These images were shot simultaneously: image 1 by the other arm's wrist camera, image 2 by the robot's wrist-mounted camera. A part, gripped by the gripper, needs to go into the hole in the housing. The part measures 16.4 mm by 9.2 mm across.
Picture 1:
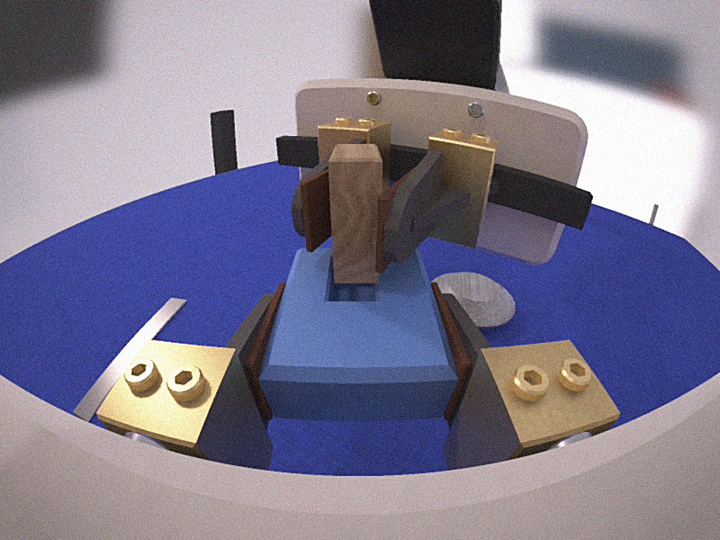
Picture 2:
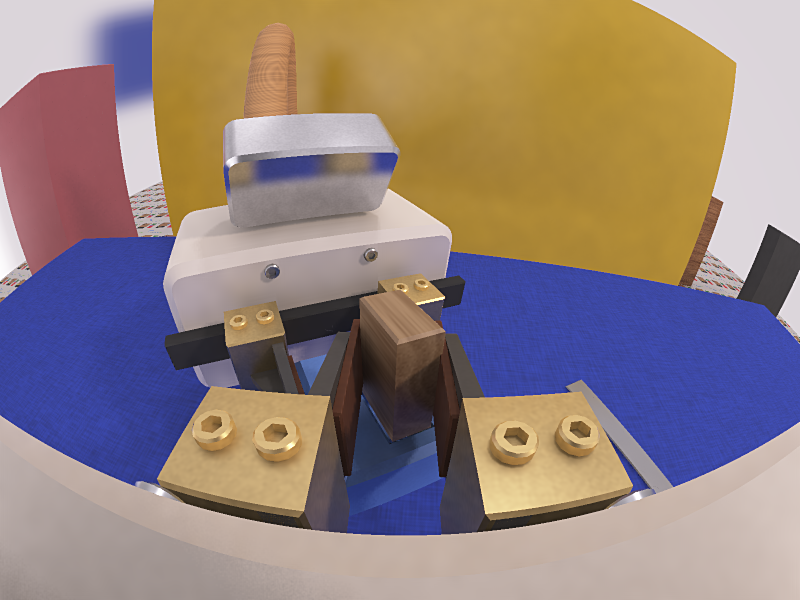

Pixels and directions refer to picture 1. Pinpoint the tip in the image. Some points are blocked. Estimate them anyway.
(356, 264)
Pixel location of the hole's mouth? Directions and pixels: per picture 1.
(352, 275)
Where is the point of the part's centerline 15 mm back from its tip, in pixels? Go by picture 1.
(356, 203)
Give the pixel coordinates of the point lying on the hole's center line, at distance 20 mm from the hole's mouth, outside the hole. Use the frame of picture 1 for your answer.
(351, 192)
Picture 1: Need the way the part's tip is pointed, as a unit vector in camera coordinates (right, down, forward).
[0.00, 0.82, 0.57]
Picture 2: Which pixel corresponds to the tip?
(394, 410)
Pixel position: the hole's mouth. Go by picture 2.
(393, 407)
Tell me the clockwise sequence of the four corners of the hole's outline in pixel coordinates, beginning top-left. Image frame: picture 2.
(360, 390), (396, 380), (430, 425), (390, 440)
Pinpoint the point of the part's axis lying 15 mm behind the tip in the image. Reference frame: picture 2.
(397, 360)
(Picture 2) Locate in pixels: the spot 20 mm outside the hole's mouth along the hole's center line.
(396, 339)
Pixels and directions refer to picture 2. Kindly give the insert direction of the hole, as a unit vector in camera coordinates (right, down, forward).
[-0.03, 0.87, 0.50]
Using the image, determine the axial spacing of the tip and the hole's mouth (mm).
1.6
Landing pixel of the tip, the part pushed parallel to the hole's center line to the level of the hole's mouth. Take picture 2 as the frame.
(394, 415)
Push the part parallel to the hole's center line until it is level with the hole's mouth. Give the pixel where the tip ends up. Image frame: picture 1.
(356, 269)
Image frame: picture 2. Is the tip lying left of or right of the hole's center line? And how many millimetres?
0.2 mm right
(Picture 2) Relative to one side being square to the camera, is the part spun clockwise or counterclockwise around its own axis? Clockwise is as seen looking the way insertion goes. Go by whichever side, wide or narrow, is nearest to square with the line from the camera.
Counterclockwise
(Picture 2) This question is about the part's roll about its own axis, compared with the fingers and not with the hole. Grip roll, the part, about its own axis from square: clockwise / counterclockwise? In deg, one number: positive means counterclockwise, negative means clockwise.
+27.2
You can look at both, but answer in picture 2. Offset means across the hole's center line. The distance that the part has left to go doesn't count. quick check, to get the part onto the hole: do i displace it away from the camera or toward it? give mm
away from the camera, 2.4 mm
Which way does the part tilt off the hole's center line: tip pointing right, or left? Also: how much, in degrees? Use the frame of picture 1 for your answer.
0.2° right
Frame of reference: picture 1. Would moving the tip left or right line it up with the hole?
Left
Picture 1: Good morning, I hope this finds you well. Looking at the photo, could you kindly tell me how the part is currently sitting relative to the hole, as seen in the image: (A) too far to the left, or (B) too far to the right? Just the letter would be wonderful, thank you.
B
